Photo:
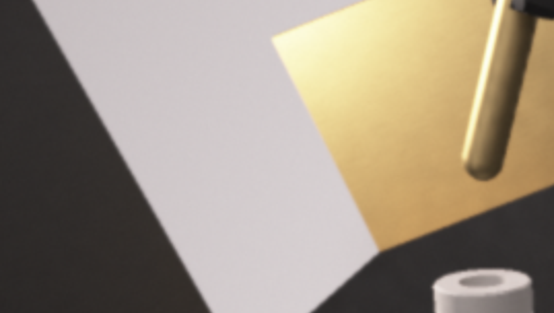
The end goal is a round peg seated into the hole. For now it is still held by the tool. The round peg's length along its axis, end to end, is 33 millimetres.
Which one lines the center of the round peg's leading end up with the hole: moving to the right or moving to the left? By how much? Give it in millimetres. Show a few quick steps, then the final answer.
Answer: Tip at (478, 179), hole at (483, 280)
Gap along the axis ≈ 17.0 mm
Pushed straight in, it lands at (484, 280)
Its miss has a component of 1.9 px to the right
Scale that way ≈ 6.09 px/mm
Offset = 1.9 / 6.09 = 0.3 mm
Answer: 0.3 mm left

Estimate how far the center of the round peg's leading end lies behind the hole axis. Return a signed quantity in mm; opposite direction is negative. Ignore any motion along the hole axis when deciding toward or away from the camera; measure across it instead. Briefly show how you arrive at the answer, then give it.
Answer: Tip at (478, 179), hole at (483, 280)
Gap along the axis ≈ 17.0 mm
Pushed straight in, it lands at (484, 280)
Its miss has a component of 0.1 px away from the viewer
Scale that way ≈ 1.52 px/mm
Offset = 0.1 / 1.52 = 0.1 mm
Answer: 0.1

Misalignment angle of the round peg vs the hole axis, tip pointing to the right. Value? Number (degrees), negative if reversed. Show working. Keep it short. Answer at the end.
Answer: Tip at (478, 179)
20 mm back along its center line: (507, 57)
If it were straight, that would be at (470, 52)
The difference has a component of 36.5 px to the right
At about 6.5 px/mm, that's 36.5 / 6.5 = 5.6 mm
Its back end leans asin(5.6 / 20) = 16° that way, so its tip points to the left
Answer: -16
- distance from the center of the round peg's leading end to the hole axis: 0.3 mm
